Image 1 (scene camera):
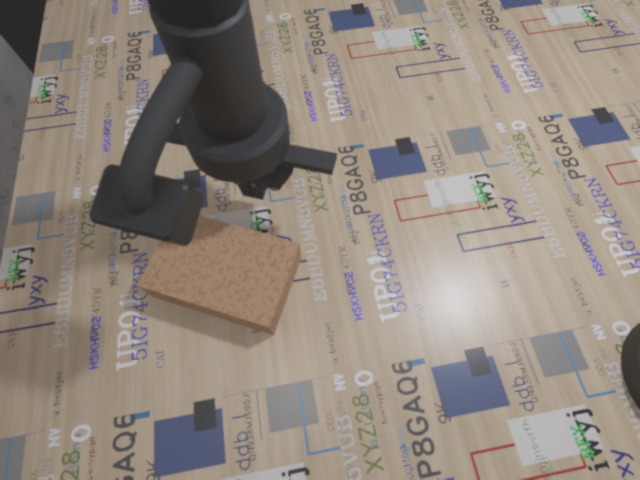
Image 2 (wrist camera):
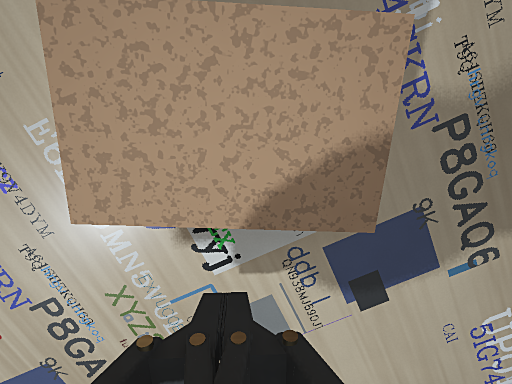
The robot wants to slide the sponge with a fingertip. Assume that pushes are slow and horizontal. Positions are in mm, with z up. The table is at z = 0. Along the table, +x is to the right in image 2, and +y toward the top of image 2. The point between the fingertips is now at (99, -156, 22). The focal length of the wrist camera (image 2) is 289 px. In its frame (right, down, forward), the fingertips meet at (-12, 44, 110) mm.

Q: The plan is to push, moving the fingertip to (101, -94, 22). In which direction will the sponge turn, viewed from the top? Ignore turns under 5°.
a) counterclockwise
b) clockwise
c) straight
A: c

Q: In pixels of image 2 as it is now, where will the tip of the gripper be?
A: (228, 143)

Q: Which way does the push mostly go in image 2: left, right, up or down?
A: up

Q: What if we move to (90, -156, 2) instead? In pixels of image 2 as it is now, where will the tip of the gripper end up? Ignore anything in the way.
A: (208, 277)

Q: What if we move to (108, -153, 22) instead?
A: (249, 298)
